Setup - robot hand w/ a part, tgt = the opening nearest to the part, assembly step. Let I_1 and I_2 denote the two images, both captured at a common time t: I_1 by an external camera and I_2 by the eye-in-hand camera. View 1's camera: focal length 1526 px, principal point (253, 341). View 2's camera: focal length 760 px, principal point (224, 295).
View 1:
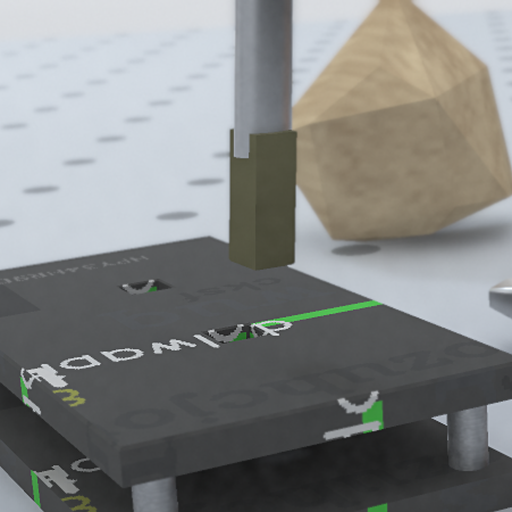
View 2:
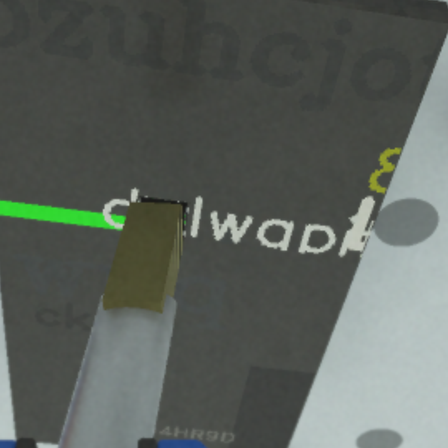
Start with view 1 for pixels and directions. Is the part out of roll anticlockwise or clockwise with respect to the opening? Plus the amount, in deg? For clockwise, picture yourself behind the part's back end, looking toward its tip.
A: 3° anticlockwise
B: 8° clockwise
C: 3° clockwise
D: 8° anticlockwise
D
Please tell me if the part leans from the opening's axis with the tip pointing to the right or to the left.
left
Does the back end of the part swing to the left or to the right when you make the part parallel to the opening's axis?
left
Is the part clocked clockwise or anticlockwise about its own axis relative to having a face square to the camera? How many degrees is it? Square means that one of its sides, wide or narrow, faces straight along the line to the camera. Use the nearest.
anticlockwise, 34°
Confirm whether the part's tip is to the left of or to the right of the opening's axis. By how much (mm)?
right, 4.0 mm
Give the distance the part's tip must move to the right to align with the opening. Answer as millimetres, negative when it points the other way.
-4.0
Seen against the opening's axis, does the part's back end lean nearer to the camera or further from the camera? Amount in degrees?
nearer, 1°
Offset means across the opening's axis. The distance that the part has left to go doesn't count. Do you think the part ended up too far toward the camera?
Yes
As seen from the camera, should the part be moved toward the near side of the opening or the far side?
far
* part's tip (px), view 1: (261, 262)
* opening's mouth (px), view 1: (236, 332)
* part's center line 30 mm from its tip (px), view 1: (264, 22)
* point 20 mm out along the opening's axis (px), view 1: (225, 185)
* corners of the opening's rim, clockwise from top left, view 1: (203, 332), (248, 323), (269, 333), (223, 342)
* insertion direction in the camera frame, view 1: [0.07, 0.96, 0.27]
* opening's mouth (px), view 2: (161, 219)
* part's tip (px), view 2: (157, 222)
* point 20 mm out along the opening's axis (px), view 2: (147, 328)
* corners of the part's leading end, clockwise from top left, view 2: (130, 200), (181, 203), (183, 243), (134, 240)
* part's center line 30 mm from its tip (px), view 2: (110, 424)
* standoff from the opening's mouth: 11.3 mm
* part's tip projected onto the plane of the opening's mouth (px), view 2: (165, 165)
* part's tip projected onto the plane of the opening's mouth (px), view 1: (267, 348)
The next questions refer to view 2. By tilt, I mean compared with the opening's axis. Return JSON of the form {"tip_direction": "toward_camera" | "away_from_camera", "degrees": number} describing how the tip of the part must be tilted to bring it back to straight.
{"tip_direction": "toward_camera", "degrees": 3}
